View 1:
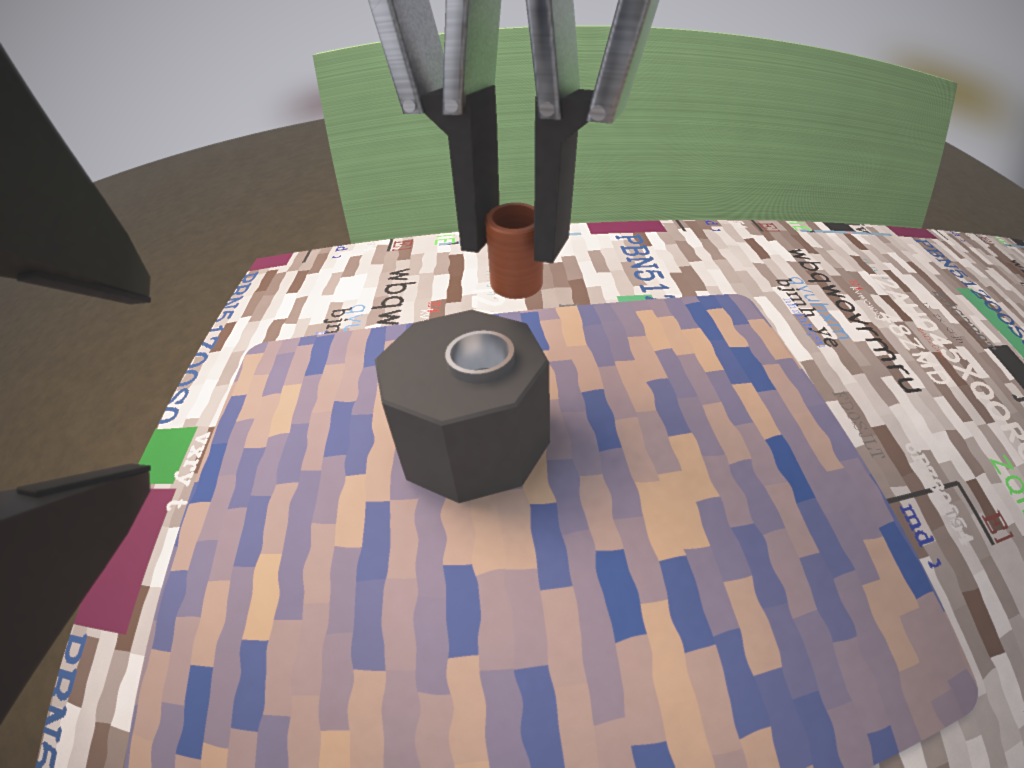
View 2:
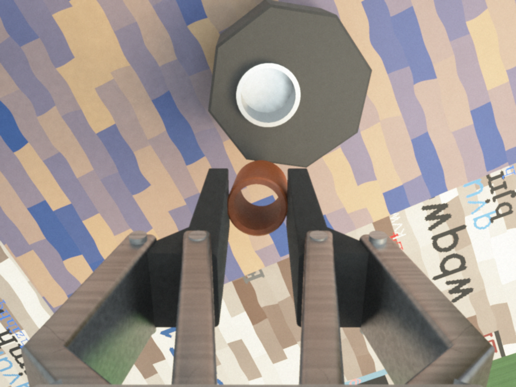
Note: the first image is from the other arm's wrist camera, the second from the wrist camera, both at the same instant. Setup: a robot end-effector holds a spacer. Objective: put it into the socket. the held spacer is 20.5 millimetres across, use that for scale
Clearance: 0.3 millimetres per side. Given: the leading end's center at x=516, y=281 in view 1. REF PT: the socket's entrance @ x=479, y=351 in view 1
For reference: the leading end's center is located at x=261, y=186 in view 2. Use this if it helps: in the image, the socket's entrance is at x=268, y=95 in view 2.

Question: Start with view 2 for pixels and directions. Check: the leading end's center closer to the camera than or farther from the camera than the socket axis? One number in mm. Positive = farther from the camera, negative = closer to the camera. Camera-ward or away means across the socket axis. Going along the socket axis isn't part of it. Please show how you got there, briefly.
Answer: View 2: leading end at x=261, y=186, socket at x=268, y=95
View 1: leading end at x=516, y=281, socket at x=479, y=351
Let g be the gap along the axis, d the offset away from view 2's camera, and s the offset to the right in view 2
s ≈ -7.6 mm
In view 2 it looks 32.9 mm out along the axis: 0.21 g + 0.97 d + 0.08 s = 32.9
In view 1 it looks 24.9 mm out along the axis: 0.79 g + 0.58 d + 0.19 s = 24.9
Solving: g = 9.5 mm, d = 32.5 mm
=> 32.5

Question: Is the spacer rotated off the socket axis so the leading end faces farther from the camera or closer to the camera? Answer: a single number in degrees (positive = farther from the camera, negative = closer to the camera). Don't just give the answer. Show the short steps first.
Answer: If it were straight, the spacer would be seen about 22° from end-on
It's seen about 14° from end-on
Its back end leans 22 - 14 = 8° closer to the camera, so its leading end points farther from the camera
=> 8

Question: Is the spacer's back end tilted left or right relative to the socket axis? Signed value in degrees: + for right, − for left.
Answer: -3
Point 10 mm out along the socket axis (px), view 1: x=476, y=328
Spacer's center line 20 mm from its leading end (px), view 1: x=515, y=239
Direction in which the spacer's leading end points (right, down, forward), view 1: [0.03, 0.63, 0.78]
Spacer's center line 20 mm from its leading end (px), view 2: x=258, y=199
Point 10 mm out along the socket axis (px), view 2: x=269, y=101
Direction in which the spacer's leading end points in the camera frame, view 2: [0.05, -0.25, 0.97]
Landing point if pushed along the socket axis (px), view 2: x=260, y=177
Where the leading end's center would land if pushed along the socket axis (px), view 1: x=517, y=302
